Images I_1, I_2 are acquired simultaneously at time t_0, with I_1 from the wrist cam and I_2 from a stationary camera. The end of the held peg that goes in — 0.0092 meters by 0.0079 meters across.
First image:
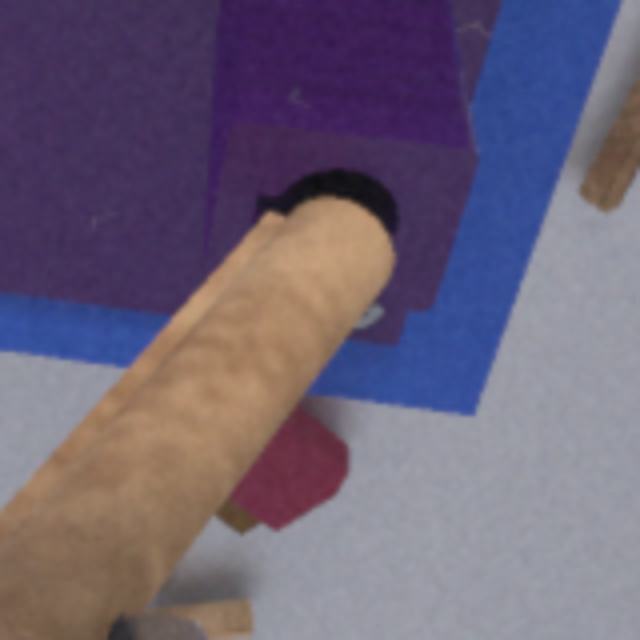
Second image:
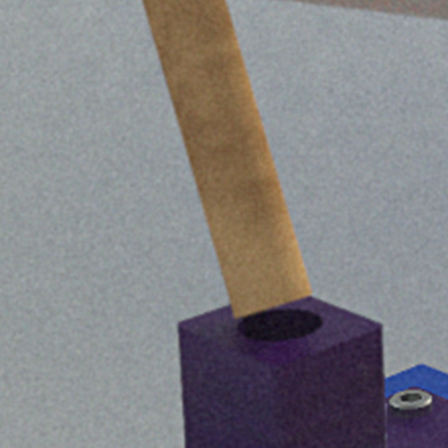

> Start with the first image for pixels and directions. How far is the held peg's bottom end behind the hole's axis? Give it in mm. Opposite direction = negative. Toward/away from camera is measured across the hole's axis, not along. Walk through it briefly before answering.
The first image: tip at (337,250), hole at (335,220)
The second image: tip at (273,305), hole at (280,324)
Let g be the gap along the axis, d the offset away from the first image's camera, and s the offset to the right in the first image
s ≈ 0.0 mm
In the first image it looks 2.0 mm out along the axis: 0.58 g + 0.81 d = 2.0
In the second image it looks 1.9 mm out along the axis: 0.93 g - 0.29 d - 0.24 s = 1.9
Solving: g = 2.3 mm, d = 0.8 mm
Answer: 0.8
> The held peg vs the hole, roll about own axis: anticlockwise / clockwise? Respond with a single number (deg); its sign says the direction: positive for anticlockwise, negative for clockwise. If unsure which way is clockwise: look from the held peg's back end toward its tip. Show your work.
Across its tip, its midline runs from (275,227) to (401,273)
Matched to the hole, that would run from (275,226) to (401,274)
So it's rolled about 1° anticlockwise
Answer: 1
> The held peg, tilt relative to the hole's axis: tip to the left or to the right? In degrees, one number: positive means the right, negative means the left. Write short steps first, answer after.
Tip at (337,250)
30 mm back along its center line: (132,504)
If it were straight, that would be at (355,580)
The difference has a component of 218.6 px to the left
At about 18.52 px/mm, that's 218.6 / 18.52 = 11.8 mm
Its back end leans asin(11.8 / 30) = 23° that way, so its tip points to the right
Answer: 23
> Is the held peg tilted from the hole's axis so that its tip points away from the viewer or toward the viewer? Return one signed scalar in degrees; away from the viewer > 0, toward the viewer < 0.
7
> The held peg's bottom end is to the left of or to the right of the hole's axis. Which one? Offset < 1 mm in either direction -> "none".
none
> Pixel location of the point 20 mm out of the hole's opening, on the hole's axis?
(345,414)
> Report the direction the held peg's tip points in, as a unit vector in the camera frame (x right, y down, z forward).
[0.55, -0.50, 0.67]
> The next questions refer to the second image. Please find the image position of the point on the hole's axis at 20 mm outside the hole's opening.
(271,134)
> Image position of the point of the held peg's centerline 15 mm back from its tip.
(231,162)
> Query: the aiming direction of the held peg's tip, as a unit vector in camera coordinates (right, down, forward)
[0.29, 0.96, -0.05]
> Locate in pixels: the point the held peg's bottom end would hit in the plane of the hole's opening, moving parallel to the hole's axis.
(274,327)
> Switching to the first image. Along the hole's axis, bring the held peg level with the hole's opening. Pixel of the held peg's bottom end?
(336,230)
